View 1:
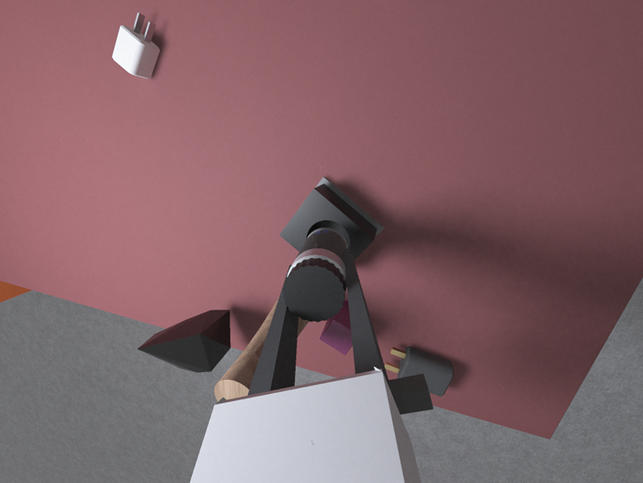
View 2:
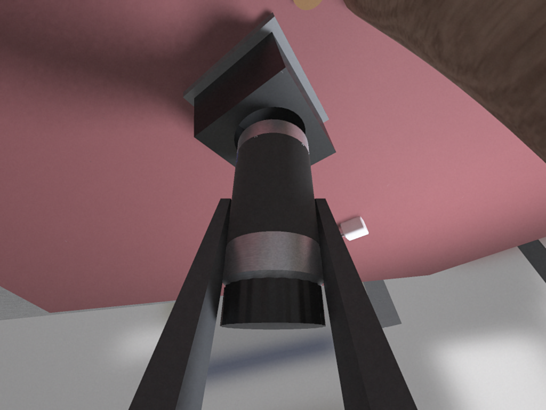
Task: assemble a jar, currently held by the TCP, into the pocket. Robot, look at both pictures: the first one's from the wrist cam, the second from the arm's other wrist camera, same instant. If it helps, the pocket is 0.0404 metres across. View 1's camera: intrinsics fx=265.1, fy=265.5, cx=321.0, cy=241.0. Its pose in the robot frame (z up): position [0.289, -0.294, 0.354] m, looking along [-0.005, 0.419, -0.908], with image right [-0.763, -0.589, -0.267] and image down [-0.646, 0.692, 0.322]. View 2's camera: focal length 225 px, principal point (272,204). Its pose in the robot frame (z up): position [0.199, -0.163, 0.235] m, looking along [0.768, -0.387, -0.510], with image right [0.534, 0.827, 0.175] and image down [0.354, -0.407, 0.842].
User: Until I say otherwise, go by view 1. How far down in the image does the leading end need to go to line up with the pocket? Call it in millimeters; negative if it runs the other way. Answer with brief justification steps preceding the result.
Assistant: Leading end at (326,247), pocket at (327,242)
Gap along the axis ≈ 8.1 mm
Pushed straight in, it lands at (328,244)
Its miss has a component of 2.4 px down in the image
Scale that way ≈ 1.06 px/mm
Offset = 2.4 / 1.06 = 2.3 mm
Answer: -2.3
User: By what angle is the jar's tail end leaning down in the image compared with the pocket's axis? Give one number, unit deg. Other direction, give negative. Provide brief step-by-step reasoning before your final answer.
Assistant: Leading end at (326,247)
50 mm back along its center line: (320,270)
If it were straight, that would be at (308,272)
The difference has a component of 3.4 px up in the image
At about 1.32 px/mm, that's 3.4 / 1.32 = 2.6 mm
Its tail end leans asin(2.6 / 50) = 3° that way, so its leading end points down in the image
Answer: -3
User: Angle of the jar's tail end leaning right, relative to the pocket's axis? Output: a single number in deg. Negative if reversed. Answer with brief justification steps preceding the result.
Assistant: Leading end at (326,247)
50 mm back along its center line: (320,270)
If it were straight, that would be at (308,272)
The difference has a component of 11.8 px right
At about 1.4 px/mm, that's 11.8 / 1.4 = 8.4 mm
Its tail end leans asin(8.4 / 50) = 10° that way, so its leading end points left
Answer: 10
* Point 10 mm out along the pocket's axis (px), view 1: (324,246)
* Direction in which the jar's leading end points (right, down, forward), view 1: [0.10, -0.28, 0.95]
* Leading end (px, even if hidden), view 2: (272,146)
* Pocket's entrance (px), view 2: (270,139)
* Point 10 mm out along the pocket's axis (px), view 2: (273,151)
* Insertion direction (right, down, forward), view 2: [-0.18, -0.84, 0.51]
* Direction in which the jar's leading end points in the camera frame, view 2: [0.00, -0.85, 0.52]
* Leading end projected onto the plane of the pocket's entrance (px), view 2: (270,135)
